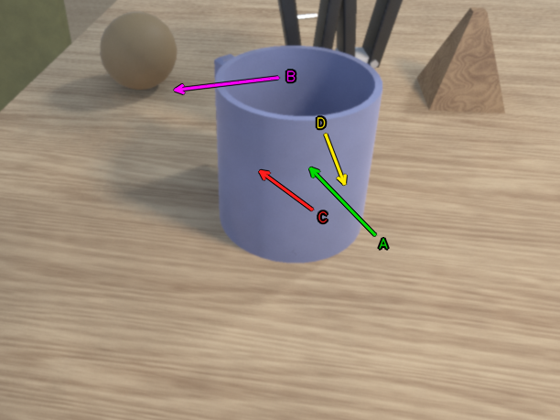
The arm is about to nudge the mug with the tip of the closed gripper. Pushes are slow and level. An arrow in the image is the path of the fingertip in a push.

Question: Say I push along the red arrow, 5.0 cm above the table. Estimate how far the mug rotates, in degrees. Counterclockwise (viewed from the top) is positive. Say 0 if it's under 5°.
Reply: -11
